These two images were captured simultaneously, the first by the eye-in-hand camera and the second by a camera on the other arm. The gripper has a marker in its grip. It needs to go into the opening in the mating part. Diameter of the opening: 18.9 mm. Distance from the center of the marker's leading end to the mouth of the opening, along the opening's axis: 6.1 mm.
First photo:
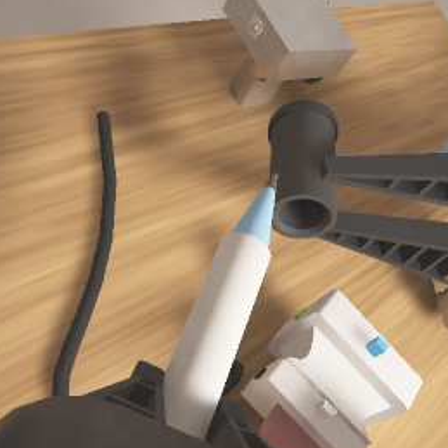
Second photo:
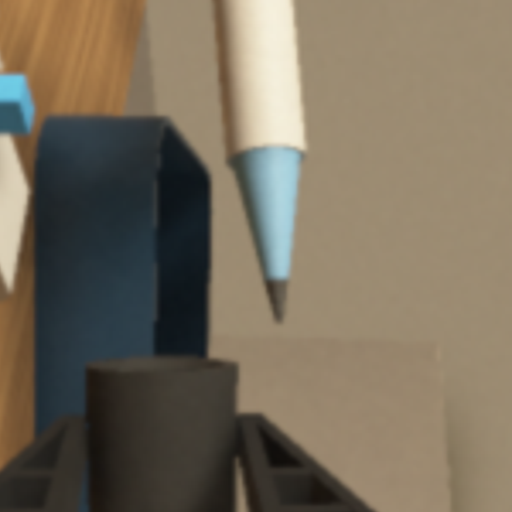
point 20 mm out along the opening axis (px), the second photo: (160, 249)
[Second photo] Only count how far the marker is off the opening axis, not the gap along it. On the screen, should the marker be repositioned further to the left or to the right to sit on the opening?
It should be repositioned further to the left.
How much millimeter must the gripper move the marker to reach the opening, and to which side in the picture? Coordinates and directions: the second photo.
22.1 mm to the left
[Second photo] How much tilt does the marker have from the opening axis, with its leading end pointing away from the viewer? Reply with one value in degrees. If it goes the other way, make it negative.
-14
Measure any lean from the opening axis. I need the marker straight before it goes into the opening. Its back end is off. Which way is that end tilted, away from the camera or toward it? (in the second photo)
Away from the camera.
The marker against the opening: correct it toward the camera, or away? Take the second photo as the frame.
toward the camera
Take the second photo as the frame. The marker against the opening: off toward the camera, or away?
away
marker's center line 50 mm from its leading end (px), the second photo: (258, 77)
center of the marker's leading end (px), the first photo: (275, 174)
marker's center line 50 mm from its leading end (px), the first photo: (227, 295)
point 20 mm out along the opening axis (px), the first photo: (301, 260)
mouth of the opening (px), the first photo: (302, 218)
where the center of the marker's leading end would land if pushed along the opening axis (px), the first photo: (275, 160)
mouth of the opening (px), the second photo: (161, 364)
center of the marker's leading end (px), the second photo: (279, 321)
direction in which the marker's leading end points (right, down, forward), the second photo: [0.08, 0.99, -0.06]
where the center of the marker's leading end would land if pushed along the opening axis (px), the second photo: (279, 352)
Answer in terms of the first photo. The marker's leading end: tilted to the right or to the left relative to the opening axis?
right
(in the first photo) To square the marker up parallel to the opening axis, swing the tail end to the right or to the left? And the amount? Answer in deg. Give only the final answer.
right, 15°
